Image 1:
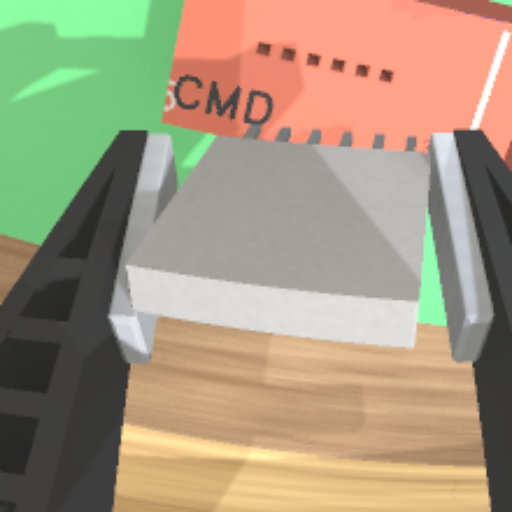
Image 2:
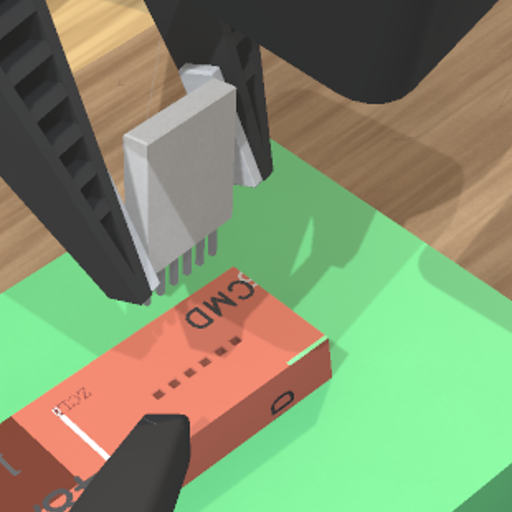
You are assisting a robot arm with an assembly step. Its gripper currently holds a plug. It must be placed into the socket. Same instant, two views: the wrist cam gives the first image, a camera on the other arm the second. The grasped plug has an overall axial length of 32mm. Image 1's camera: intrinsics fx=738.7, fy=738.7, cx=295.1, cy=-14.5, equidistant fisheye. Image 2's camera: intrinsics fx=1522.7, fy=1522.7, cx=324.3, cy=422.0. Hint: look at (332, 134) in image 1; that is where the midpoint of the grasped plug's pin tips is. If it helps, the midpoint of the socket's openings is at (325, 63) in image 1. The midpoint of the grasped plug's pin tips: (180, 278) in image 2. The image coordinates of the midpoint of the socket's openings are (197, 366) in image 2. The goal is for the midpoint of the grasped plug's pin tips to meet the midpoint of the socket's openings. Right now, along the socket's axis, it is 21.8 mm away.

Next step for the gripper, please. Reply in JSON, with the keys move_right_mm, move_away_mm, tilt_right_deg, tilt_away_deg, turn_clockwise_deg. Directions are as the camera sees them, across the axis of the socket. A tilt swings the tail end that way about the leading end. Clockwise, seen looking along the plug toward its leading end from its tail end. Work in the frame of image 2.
{"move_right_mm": 0.0, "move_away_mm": 0.1, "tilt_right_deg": -9, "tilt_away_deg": -7, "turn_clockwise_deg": 14}
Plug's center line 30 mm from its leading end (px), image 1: (270, 299)
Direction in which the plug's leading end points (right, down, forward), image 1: [0.20, -0.23, 0.95]
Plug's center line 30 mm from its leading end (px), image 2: (181, 118)
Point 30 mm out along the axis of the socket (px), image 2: (172, 242)
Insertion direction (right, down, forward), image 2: [0.07, 0.64, 0.77]
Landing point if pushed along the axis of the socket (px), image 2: (197, 366)
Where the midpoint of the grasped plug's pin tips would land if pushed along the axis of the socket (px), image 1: (325, 62)
